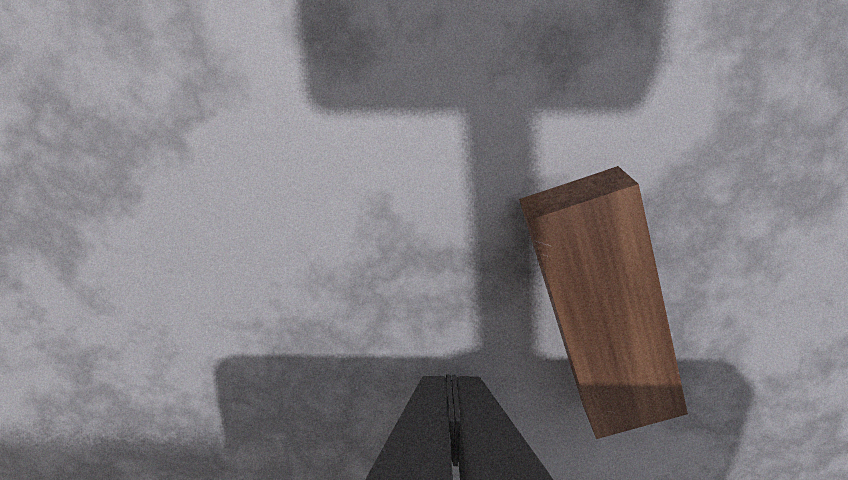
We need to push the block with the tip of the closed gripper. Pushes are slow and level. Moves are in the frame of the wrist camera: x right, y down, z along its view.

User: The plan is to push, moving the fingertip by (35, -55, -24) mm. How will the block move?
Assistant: It slides, and turns clockwise by about 40° (seen from above).
